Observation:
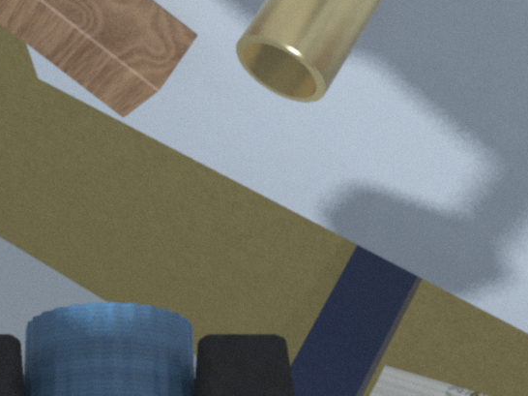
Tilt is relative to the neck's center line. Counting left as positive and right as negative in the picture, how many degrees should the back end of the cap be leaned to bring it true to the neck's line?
32°
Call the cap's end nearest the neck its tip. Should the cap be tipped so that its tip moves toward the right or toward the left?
Its tip should move toward the right.
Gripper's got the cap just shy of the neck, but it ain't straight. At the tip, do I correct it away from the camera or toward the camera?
Toward
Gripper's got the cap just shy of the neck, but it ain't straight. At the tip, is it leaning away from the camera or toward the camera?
Away
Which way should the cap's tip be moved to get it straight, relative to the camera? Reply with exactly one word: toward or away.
toward
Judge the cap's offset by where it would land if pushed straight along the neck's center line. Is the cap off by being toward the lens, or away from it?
Toward the lens, 2 mm.
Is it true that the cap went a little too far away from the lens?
No
